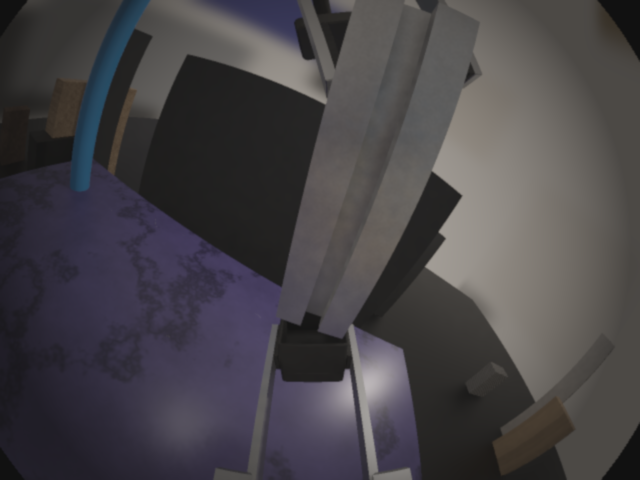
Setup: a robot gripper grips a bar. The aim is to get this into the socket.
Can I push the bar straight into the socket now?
Not yet. Tilt the bar's tail end 14 degrees left and 14 degrees farther from the camera, pivoting on its tip. Roll it 12 degrees counterclockwise, as seen from its tail end. Move the bar 1.8 mm left and 0.5 mm farther from the camera. Then guide it straight in.
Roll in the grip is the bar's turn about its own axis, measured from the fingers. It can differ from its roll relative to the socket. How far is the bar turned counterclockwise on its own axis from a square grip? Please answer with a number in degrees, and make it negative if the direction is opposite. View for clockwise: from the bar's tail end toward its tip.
-15
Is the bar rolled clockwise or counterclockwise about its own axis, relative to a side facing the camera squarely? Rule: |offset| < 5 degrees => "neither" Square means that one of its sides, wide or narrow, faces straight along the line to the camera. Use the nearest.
neither
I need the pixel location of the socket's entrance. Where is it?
[312, 322]
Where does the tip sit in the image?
[316, 303]
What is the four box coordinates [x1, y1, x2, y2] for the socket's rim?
[278, 303, 346, 343]
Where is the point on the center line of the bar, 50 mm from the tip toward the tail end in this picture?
[351, 210]
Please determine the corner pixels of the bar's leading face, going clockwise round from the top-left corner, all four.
[295, 273], [349, 291], [342, 338], [275, 316]
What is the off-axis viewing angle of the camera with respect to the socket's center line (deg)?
49 degrees
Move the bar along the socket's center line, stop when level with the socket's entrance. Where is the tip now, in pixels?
[316, 322]
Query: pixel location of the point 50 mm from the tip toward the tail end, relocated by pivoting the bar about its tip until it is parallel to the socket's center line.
[317, 196]
